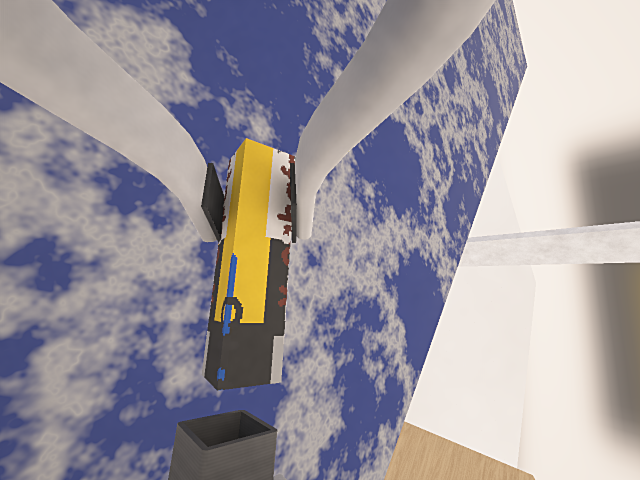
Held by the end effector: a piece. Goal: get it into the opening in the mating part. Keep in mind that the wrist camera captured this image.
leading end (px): (240, 378)
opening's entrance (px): (227, 426)
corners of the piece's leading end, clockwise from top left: (201, 374), (257, 369), (281, 382), (217, 390)
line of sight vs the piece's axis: 76.5°
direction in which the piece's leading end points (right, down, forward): [-0.04, 0.97, -0.23]
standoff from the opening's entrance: 9.7 mm
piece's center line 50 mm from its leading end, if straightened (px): (265, 167)
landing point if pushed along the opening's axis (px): (234, 430)
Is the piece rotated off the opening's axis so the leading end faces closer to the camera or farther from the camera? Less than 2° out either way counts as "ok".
ok
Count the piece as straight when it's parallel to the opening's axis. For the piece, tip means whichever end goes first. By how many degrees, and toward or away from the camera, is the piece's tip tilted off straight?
1.5 degrees, away from the camera.
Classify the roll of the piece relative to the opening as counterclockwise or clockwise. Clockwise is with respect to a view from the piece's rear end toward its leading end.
clockwise
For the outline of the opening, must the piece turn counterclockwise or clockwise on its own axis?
counterclockwise
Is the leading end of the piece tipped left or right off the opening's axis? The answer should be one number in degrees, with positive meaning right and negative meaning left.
+1.2
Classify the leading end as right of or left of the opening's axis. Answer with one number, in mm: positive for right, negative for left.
+1.5
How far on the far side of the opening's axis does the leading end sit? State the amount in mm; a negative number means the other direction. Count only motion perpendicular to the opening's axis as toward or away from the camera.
-2.4
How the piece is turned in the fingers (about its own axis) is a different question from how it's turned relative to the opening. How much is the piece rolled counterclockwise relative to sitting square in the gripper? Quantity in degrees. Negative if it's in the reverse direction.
+28.4
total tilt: 2.0°
